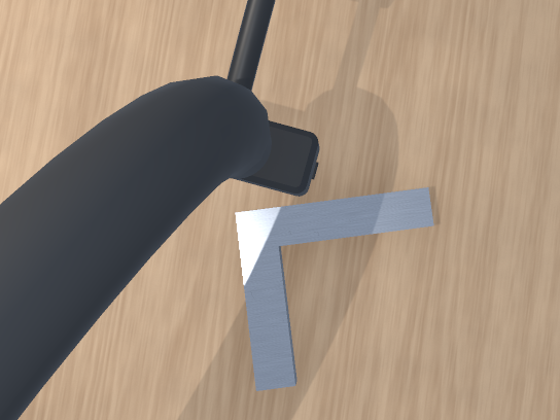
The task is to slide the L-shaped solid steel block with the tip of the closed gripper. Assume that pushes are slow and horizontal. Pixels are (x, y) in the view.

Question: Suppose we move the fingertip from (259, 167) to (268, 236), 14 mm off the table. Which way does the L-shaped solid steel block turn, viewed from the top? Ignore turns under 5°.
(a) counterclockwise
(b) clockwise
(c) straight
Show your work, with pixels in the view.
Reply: In the view, it goes mostly down.
The center of mass is at (307, 259).
The push's line passes left of the center of mass.
Pushing down, left of the center of mass, turns it counterclockwise.
Answer: a
